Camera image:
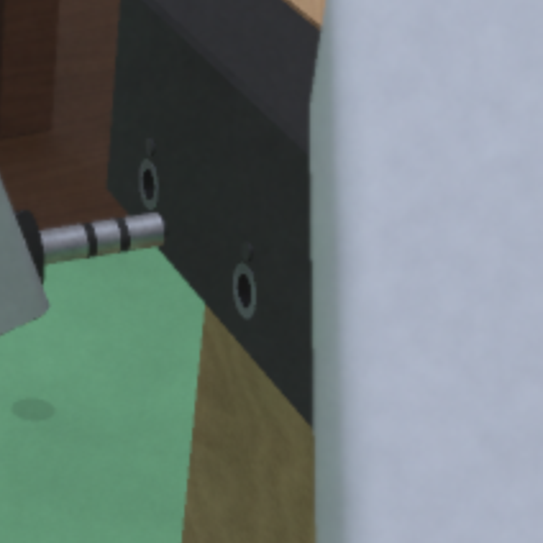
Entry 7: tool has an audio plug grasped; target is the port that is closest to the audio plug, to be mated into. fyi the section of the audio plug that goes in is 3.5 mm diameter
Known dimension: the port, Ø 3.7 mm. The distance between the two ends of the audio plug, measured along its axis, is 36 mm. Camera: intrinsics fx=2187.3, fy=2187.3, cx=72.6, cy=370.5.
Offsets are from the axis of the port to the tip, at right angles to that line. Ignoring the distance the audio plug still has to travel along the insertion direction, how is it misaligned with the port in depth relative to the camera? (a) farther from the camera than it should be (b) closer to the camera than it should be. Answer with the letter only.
b
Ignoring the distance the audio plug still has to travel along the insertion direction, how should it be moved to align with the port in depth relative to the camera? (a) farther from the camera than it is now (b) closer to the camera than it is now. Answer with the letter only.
a
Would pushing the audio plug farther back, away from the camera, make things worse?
No
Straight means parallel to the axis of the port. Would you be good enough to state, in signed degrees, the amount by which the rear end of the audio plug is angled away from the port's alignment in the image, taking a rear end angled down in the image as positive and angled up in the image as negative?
+3°
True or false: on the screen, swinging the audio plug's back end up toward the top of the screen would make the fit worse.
False
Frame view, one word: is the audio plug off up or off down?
up
